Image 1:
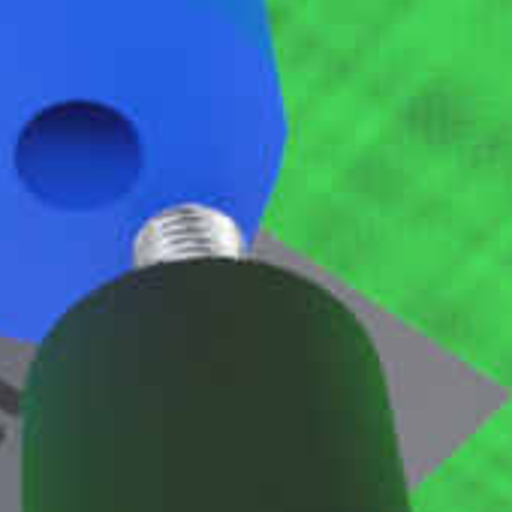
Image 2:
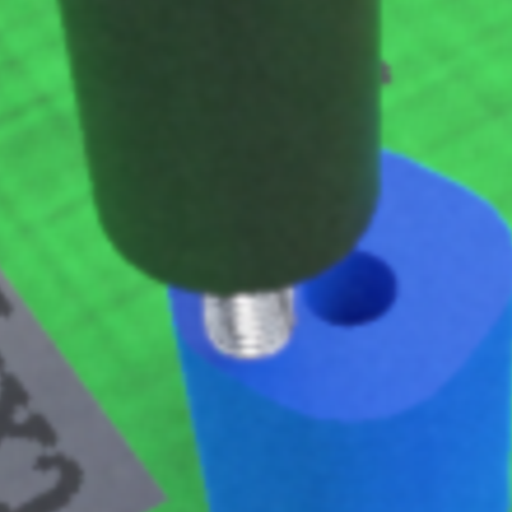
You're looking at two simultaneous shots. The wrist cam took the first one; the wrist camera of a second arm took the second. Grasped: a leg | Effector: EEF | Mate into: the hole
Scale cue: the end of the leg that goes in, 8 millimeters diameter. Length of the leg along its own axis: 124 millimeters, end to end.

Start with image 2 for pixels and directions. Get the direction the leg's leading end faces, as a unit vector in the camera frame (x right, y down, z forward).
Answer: [-0.02, 0.60, 0.80]
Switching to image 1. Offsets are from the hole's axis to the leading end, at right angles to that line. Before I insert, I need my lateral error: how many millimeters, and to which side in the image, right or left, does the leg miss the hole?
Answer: 7 mm, right
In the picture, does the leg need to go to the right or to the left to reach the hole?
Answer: It needs to go to the left.
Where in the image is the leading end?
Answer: [189, 250]
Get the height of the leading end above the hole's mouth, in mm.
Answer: 2
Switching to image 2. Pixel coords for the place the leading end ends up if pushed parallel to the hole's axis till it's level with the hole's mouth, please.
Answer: [252, 335]
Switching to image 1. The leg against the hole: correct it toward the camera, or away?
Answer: toward the camera
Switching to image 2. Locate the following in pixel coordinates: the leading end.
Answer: [250, 324]
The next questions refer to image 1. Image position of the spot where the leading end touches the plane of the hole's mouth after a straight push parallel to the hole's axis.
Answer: [187, 236]
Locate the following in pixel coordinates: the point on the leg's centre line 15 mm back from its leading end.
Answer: [200, 373]
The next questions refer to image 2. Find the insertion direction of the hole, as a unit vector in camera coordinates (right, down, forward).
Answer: [0.01, 0.59, 0.81]
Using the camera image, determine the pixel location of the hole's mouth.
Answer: [350, 287]
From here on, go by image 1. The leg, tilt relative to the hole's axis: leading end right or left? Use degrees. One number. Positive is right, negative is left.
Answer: 1
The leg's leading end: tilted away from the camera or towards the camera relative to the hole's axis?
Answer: away
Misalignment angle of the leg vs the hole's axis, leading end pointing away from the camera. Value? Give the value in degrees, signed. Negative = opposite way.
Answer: 2
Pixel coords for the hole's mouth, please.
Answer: [78, 156]
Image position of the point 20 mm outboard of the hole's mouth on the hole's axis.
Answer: [87, 326]
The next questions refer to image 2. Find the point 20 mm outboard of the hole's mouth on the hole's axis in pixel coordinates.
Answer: [339, 141]
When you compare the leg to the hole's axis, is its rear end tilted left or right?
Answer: right
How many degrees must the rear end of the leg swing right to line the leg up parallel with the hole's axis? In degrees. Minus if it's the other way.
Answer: -2
